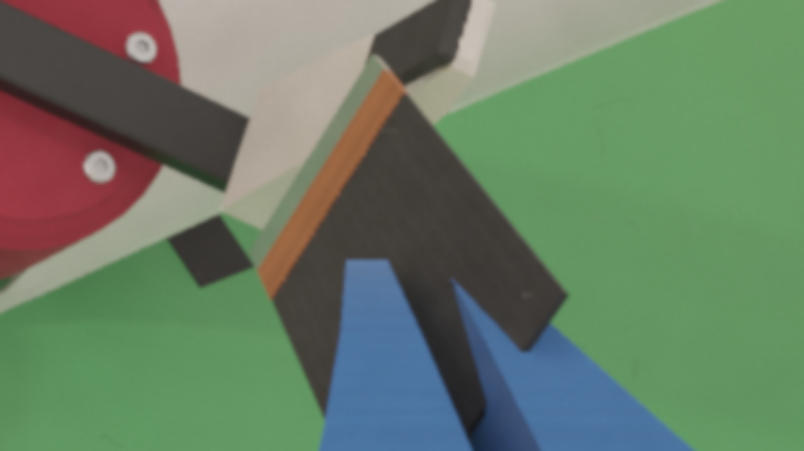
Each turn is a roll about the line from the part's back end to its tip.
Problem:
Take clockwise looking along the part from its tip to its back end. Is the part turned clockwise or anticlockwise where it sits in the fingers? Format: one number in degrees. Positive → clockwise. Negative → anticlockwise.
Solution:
-29
